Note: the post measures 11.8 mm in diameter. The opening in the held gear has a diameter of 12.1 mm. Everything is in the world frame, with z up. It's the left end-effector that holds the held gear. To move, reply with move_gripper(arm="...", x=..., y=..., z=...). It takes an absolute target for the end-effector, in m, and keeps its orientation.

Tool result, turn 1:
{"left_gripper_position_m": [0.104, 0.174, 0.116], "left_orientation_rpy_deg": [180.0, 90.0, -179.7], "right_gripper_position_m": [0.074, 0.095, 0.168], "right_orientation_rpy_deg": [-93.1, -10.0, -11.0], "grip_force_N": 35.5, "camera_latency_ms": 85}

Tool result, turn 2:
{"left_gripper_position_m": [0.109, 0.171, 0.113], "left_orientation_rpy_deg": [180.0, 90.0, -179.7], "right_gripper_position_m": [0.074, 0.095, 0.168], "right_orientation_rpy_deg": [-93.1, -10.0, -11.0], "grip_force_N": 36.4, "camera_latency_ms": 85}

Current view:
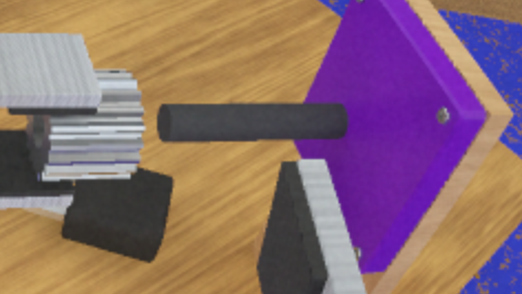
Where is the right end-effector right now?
[0.074, 0.095, 0.168]
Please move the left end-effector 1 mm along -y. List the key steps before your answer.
Now at [0.109, 0.171, 0.113]
Move by [0.000, -0.001, 0.000]
x: 0.109 + 0.000 = 0.109
y: 0.171 - 0.001 = 0.170
z: 0.113 + 0.000 = 0.113
Final answer: move_gripper(arm="left", x=0.109, y=0.170, z=0.113)
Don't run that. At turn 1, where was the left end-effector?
[0.104, 0.174, 0.116]
